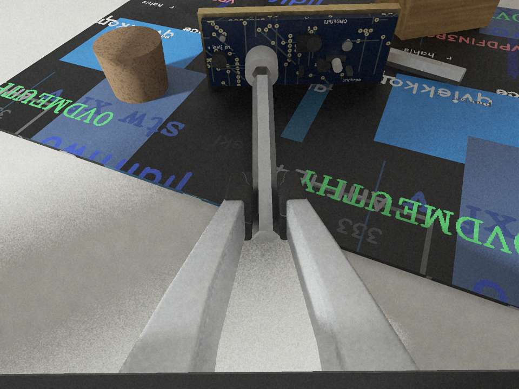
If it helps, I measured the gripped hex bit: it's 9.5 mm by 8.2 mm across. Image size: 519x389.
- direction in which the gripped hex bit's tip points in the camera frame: [-0.01, -0.83, 0.56]
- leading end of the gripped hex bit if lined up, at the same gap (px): (261, 82)
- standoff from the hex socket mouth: 7.1 mm
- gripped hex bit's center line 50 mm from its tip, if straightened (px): (263, 154)

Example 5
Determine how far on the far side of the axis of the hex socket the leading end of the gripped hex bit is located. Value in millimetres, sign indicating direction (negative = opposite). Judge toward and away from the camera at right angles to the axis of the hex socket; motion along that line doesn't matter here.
-0.7

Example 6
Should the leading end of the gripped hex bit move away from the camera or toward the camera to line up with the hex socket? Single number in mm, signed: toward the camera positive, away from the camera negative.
-0.7

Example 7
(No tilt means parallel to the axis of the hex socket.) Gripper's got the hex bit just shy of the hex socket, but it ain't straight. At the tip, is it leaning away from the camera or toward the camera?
Toward
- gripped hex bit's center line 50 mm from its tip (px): (264, 161)
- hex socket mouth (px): (261, 74)
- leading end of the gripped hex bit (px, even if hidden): (262, 81)
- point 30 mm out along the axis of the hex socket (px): (262, 112)
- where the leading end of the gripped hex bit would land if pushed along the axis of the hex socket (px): (262, 73)
